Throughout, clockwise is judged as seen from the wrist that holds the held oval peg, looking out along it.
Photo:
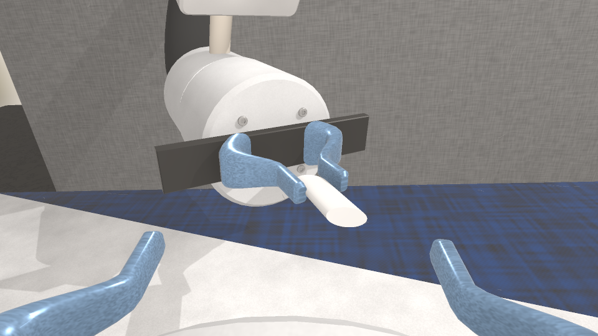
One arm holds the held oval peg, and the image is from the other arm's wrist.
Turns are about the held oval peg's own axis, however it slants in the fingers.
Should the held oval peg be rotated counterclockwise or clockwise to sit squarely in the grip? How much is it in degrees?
clockwise, 20°
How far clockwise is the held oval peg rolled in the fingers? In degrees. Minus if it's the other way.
-20
